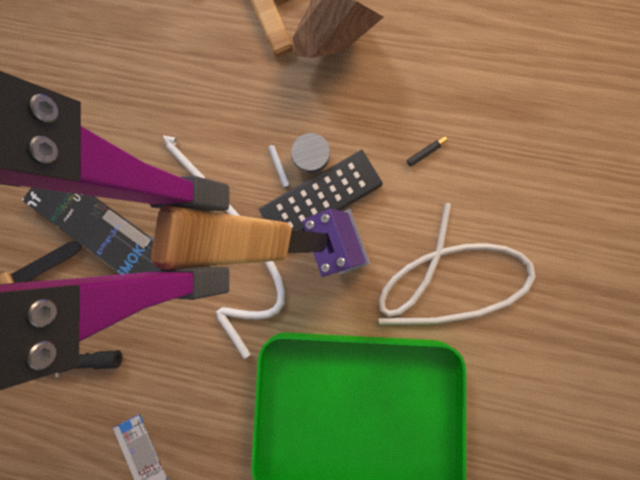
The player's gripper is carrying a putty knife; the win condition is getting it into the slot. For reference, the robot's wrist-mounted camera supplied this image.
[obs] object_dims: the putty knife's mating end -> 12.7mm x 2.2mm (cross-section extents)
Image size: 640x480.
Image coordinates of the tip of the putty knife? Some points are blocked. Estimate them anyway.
[325, 242]

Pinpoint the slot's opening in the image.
[328, 243]

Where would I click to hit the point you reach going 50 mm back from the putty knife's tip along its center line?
[295, 241]

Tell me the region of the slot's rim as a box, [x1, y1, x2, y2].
[322, 232, 334, 254]

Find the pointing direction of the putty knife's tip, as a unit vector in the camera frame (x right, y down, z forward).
[0.35, 0.02, 0.94]

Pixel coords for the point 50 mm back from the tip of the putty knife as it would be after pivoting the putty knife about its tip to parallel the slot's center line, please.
[296, 244]

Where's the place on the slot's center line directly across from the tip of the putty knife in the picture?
[323, 243]

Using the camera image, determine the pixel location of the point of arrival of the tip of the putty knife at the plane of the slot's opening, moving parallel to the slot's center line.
[330, 242]

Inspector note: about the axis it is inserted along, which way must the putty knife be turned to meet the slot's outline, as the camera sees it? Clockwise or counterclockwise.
counterclockwise

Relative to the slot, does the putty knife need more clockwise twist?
No.

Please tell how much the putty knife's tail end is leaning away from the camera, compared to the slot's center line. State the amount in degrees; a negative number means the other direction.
0.4

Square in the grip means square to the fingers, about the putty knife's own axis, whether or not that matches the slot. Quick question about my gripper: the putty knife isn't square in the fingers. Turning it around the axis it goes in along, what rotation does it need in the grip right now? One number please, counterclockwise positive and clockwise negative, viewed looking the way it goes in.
11.5°

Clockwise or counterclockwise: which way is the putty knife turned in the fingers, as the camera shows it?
clockwise

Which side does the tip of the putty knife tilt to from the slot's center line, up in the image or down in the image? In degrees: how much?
down, 1.7°

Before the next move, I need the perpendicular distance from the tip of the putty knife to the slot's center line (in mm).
2 mm
